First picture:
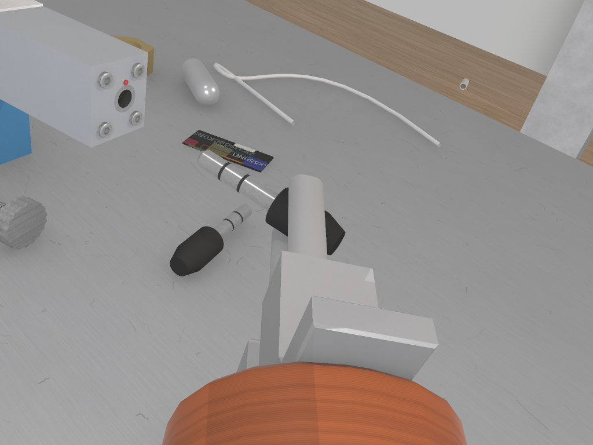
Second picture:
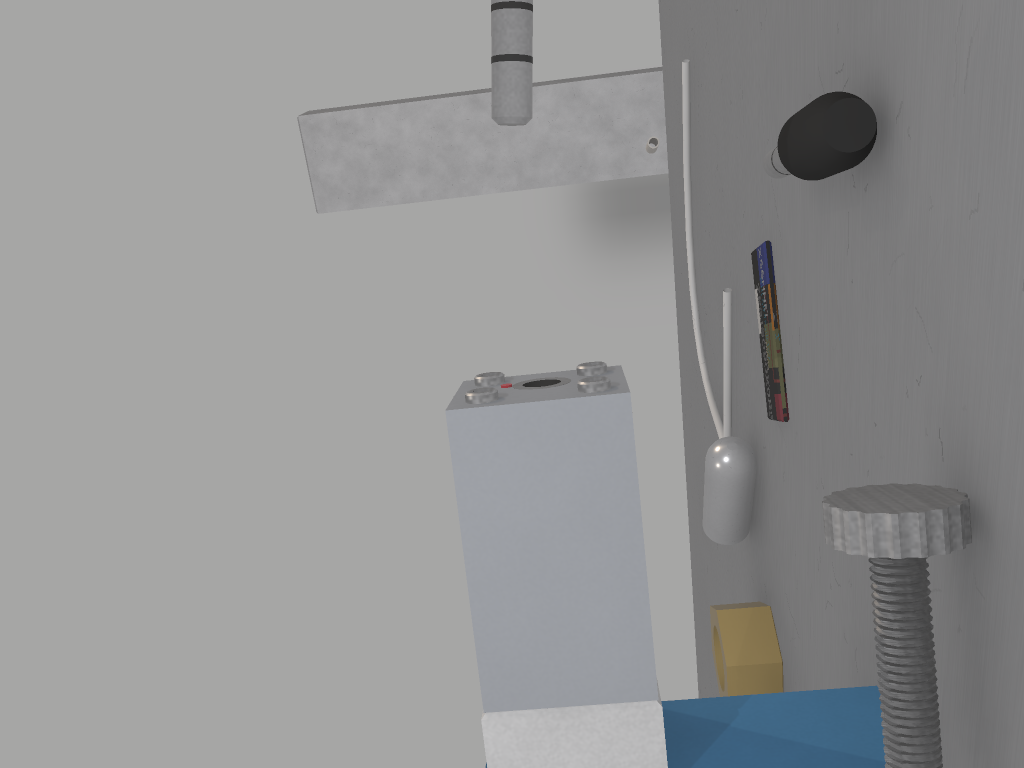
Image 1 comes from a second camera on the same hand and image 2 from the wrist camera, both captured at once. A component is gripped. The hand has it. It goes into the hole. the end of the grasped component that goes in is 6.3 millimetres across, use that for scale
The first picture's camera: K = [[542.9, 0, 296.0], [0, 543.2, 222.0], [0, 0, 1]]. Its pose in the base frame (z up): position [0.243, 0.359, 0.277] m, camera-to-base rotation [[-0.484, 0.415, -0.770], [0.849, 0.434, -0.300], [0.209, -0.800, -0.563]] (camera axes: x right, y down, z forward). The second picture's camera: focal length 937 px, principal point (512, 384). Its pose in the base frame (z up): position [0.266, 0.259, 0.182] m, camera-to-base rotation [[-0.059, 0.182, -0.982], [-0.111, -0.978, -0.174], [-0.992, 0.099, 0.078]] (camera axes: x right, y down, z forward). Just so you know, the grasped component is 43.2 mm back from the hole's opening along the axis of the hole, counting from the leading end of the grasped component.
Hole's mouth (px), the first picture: (124, 98)
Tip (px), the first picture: (201, 157)
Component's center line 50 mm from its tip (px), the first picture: (332, 240)
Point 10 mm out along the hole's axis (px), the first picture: (146, 109)
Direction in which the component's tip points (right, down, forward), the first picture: [-0.82, -0.52, 0.24]
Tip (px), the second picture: (511, 124)
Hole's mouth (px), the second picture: (541, 383)
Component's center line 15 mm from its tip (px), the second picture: (511, 23)
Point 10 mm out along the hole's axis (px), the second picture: (535, 326)
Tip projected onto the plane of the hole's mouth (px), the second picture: (541, 395)
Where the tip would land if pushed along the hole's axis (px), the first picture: (101, 107)
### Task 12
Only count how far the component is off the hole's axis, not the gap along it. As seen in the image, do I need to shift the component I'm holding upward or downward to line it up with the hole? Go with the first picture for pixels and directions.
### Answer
upward
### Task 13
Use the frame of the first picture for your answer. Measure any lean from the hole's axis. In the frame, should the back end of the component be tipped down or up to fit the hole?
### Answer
up
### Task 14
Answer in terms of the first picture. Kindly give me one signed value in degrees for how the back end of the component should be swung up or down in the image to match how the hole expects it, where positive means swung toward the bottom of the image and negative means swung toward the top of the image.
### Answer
-6°
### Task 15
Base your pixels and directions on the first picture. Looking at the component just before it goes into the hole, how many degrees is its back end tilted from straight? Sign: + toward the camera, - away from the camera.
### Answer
-3°
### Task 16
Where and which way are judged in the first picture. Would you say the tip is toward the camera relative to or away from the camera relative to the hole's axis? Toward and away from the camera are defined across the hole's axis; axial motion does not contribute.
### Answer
Toward
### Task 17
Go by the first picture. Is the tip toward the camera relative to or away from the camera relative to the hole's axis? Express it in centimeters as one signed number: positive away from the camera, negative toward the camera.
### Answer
-0.90
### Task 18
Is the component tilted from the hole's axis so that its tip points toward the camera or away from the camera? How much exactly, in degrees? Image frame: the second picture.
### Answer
Away, 1°
